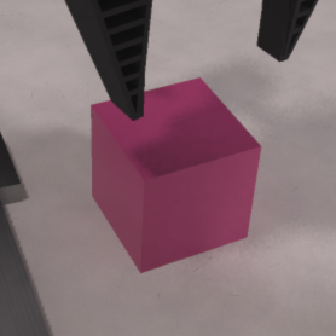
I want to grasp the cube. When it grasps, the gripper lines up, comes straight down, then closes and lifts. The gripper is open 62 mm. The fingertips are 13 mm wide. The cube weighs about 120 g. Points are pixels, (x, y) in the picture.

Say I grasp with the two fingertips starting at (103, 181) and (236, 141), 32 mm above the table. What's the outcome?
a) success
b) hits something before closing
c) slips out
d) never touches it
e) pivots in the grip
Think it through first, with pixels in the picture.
Way in: clear.
The fingers overlap it by 19 mm from their tips.
Width at the pads: 50 mm
Once gripped, the pads press on it head-on.
Weight: about 120 g
Center of mass: (171, 173), 1 mm horizontally from the middle of where it's gripped
The pads can hold that.
Answer: a
